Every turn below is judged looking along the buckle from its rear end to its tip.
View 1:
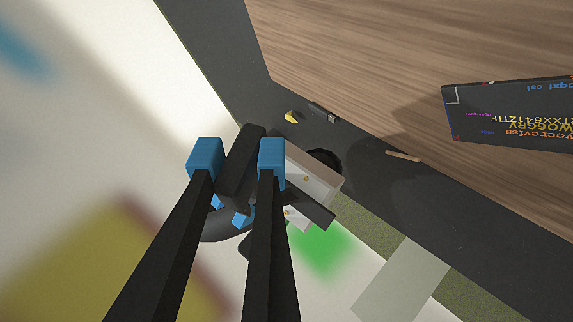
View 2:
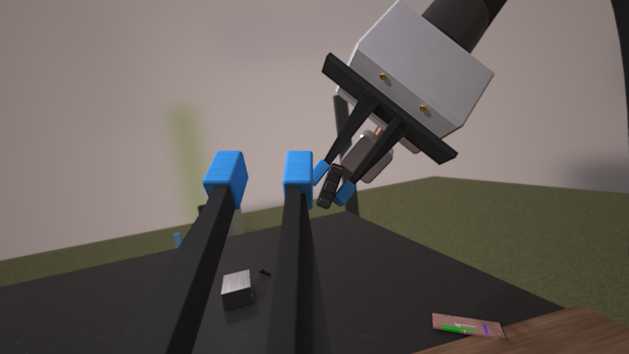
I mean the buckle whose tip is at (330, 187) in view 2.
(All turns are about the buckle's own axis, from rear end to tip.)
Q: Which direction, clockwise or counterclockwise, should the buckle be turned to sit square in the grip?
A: counterclockwise
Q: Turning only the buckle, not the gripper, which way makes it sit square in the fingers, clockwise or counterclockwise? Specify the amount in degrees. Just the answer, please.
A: counterclockwise, 17.8°
